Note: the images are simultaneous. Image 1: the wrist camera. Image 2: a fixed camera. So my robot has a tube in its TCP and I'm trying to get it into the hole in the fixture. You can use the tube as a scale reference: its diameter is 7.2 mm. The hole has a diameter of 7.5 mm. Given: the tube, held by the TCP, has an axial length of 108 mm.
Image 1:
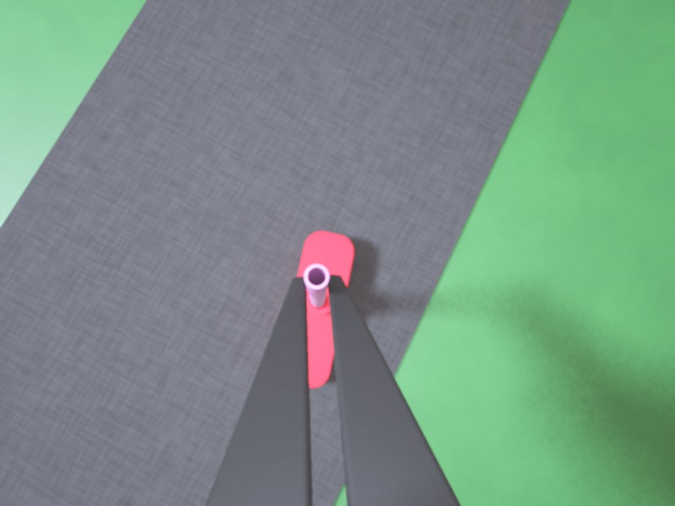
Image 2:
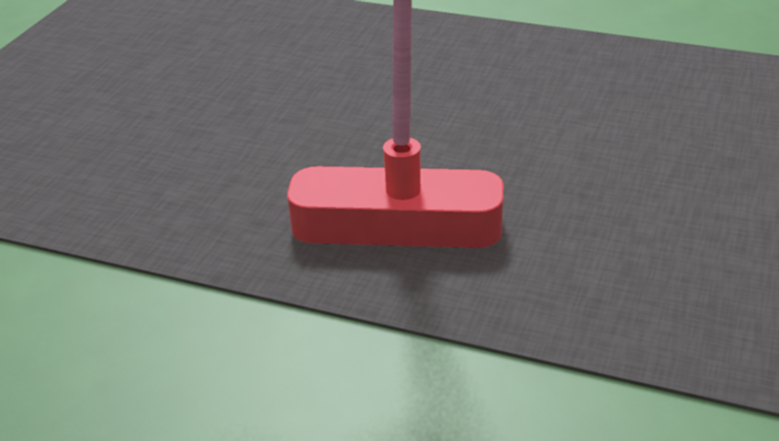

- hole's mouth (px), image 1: (319, 301)
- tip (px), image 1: (318, 300)
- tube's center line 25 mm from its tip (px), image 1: (317, 297)
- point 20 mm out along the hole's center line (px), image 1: (318, 299)
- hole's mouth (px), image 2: (401, 147)
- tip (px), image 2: (401, 140)
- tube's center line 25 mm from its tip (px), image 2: (401, 87)
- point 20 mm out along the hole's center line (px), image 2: (400, 105)
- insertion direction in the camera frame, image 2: [0.04, 0.80, 0.60]
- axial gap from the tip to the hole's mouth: 2.9 mm
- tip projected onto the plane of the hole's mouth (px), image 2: (401, 146)
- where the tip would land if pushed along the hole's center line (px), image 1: (318, 301)
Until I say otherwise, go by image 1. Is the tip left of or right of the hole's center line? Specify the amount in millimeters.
0.7 mm left
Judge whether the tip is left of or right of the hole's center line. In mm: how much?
0.7 mm left
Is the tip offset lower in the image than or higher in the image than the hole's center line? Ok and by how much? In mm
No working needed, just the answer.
0.0 mm
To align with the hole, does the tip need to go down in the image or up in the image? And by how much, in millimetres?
0.0 mm
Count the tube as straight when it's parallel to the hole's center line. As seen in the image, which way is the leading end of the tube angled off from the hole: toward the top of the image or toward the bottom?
bottom
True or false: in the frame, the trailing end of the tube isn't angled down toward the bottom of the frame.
True
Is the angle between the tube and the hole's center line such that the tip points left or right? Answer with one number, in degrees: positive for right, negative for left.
-1
